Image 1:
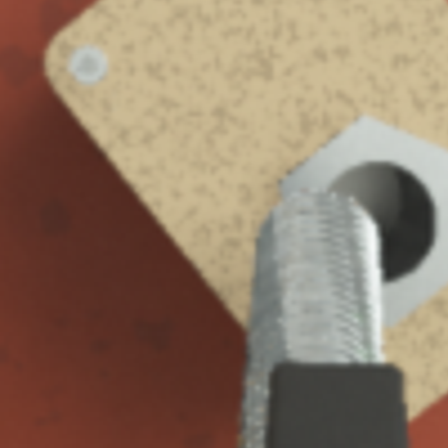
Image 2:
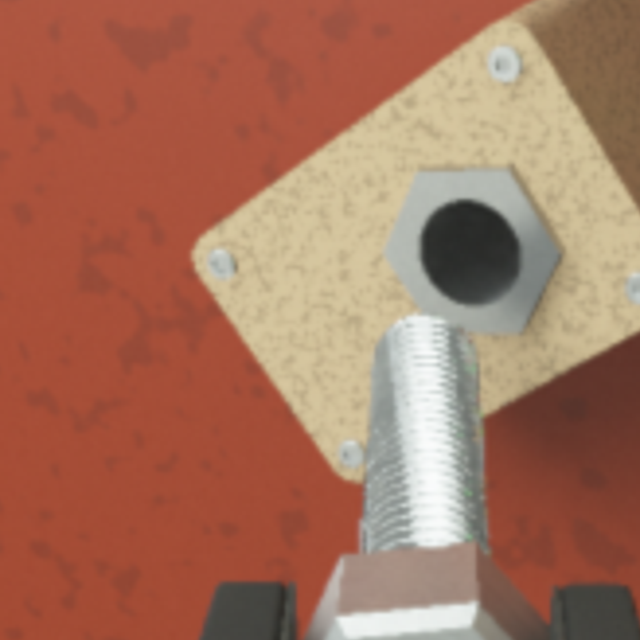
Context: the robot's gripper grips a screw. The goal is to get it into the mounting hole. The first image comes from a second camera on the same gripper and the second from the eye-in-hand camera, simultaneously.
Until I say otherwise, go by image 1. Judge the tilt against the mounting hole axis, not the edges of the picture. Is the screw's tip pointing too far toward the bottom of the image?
No

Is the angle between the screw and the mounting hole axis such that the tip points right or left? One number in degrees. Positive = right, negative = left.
+4.1
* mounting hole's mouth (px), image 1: (377, 223)
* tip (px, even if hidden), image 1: (317, 244)
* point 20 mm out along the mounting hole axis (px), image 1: (392, 236)
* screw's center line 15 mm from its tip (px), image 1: (315, 299)
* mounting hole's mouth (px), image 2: (469, 253)
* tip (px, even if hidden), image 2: (426, 360)
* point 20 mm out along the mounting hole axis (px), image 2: (423, 295)
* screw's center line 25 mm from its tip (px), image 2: (425, 445)
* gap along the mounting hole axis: 20.6 mm
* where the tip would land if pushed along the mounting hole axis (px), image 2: (472, 314)
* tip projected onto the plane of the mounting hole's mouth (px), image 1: (308, 229)
